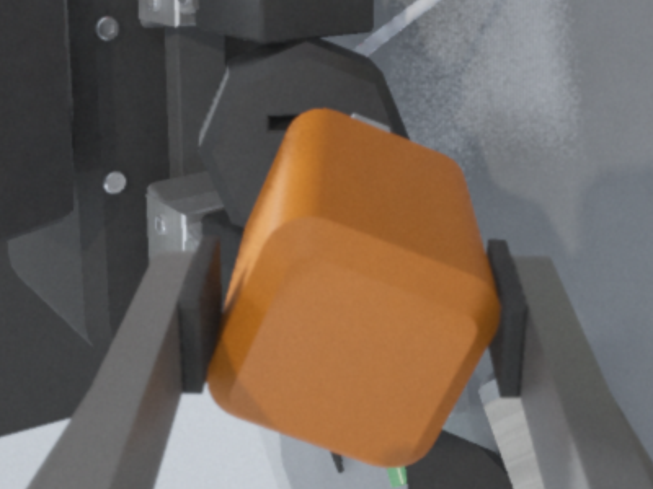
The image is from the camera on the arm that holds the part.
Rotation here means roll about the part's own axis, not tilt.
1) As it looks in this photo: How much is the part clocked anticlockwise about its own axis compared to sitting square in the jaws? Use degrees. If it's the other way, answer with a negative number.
-22.4
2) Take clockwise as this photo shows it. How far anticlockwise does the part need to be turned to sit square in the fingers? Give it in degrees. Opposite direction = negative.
22.4
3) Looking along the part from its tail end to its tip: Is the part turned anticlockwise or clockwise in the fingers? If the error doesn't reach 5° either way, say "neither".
clockwise
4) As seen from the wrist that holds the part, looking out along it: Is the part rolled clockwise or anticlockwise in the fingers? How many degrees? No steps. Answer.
22.4° clockwise
